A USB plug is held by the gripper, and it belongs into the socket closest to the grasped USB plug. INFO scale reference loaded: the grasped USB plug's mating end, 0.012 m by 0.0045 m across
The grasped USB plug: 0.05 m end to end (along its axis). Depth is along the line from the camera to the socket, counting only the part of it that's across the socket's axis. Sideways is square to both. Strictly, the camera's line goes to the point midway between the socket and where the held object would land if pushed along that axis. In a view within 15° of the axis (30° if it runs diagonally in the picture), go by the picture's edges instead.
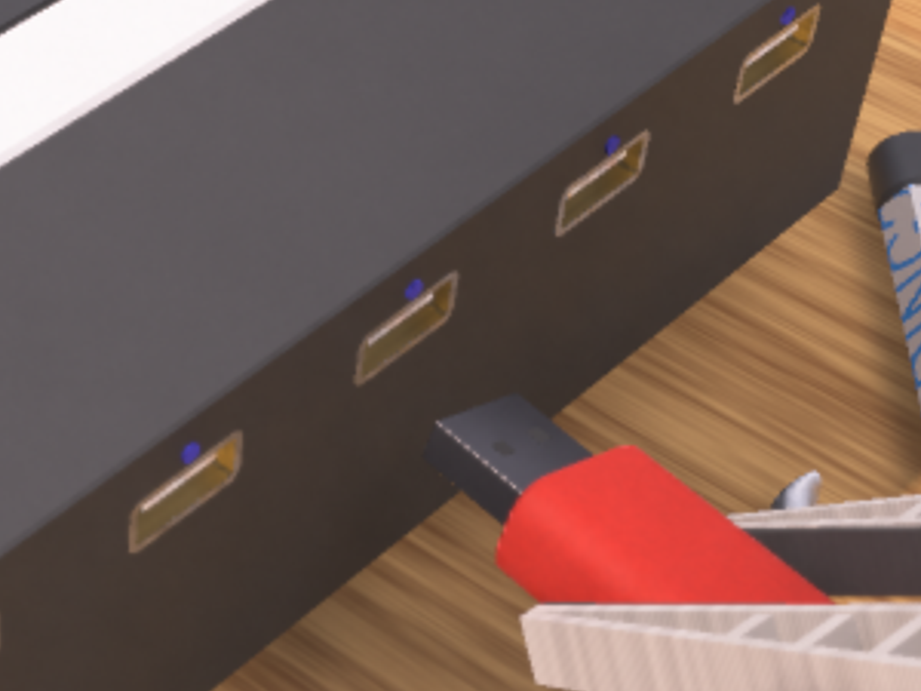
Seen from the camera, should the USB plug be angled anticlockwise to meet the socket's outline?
Yes
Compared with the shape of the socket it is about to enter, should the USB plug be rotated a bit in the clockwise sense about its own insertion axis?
No
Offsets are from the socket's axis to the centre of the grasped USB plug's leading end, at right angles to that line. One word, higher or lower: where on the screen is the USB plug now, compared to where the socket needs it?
lower
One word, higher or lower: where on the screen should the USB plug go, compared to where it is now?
higher
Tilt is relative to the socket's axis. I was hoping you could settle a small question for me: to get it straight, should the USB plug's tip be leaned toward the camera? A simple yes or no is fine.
Yes
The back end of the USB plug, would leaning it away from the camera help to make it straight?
Yes
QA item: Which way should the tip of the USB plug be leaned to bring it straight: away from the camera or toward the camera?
The tip should be leaned 3° toward the camera.
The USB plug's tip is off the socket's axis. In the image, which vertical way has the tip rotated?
Up
